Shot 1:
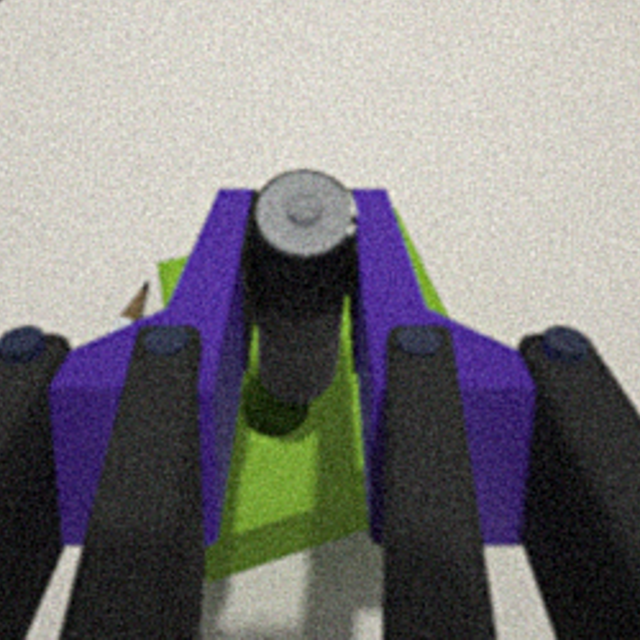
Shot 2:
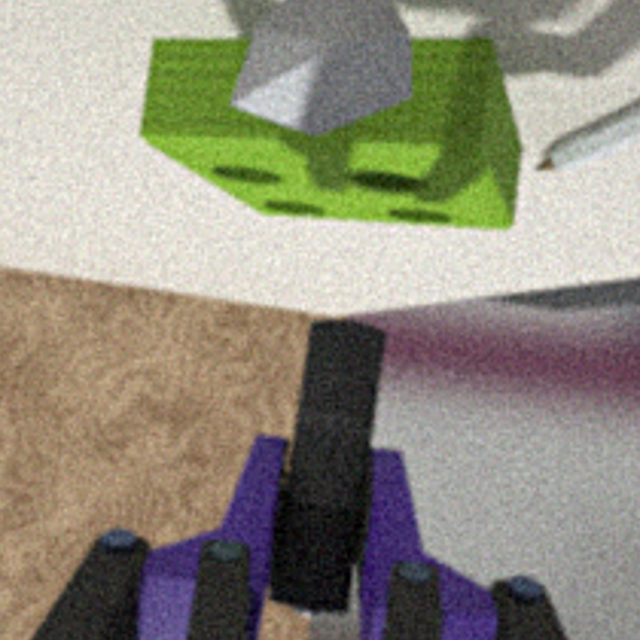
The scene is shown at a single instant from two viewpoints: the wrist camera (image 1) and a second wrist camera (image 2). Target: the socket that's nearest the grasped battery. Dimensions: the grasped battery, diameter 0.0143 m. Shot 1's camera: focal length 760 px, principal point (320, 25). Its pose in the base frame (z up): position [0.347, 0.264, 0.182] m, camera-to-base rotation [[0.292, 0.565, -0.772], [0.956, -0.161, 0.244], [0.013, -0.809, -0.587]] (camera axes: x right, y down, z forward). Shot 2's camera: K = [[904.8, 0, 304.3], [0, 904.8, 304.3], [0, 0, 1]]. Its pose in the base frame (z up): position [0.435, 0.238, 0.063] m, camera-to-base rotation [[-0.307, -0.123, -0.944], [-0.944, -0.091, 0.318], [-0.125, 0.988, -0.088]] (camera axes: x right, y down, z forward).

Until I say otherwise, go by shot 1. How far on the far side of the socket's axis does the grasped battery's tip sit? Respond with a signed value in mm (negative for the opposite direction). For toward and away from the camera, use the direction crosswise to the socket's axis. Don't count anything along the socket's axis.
-9.1
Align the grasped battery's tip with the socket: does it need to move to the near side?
no
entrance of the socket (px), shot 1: (275, 401)
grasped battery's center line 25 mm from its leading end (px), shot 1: (300, 297)
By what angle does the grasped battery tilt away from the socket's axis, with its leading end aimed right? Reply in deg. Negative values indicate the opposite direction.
-1
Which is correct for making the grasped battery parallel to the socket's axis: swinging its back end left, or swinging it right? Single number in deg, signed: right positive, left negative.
-1
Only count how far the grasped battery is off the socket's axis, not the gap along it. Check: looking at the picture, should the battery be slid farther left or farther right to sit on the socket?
Farther left
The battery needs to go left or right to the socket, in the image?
Left
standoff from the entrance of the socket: 30.3 mm
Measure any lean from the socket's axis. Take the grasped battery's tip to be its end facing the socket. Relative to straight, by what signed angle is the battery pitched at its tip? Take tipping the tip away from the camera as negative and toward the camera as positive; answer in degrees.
-8°
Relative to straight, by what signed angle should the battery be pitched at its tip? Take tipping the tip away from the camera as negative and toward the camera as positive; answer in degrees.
+8°
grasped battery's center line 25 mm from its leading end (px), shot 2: (329, 462)
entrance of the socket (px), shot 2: (391, 182)
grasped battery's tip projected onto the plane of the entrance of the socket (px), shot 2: (368, 168)
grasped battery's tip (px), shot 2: (348, 327)
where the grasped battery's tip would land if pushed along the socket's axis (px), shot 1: (298, 443)
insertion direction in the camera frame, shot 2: [0.12, -0.99, 0.09]
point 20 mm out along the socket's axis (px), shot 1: (273, 348)
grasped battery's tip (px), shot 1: (297, 362)
